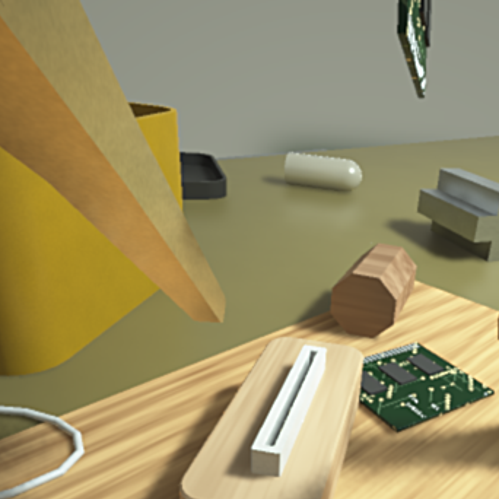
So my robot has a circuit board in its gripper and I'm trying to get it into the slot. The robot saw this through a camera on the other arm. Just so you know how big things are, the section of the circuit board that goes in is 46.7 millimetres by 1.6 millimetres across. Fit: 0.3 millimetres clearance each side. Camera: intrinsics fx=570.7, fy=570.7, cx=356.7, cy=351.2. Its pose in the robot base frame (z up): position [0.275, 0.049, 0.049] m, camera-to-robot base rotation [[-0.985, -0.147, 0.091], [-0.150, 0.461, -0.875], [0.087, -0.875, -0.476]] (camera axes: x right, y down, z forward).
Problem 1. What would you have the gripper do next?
Tilt the circuit board's top 4 deg to the right and 16 deg toward the viewer, pivoting on its lower end. Turn it 2 deg anticlockwise, as seen from its top. Shift the circuit board 21.2 mm to the left and 1.8 mm away from the viewer. Then push it straight in.

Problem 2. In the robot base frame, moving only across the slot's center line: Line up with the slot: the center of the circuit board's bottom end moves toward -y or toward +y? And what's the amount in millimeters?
1.3 mm +y

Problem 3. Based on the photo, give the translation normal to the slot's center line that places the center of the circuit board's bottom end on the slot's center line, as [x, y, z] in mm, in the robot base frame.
[21.2, 1.3, 0.0]

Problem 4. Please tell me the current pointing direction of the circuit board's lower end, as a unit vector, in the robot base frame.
[-0.10, 0.26, -0.96]

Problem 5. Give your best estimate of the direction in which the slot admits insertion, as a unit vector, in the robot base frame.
[0.00, 0.00, -1.00]
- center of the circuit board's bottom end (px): [413, 72]
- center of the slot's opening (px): [294, 391]
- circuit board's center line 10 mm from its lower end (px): [415, 17]
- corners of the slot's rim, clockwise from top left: [310, 349], [317, 350], [273, 445], [264, 444]
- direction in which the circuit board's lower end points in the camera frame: [-0.02, 0.98, 0.22]
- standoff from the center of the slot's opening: 78.2 mm
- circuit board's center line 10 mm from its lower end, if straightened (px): [420, 14]
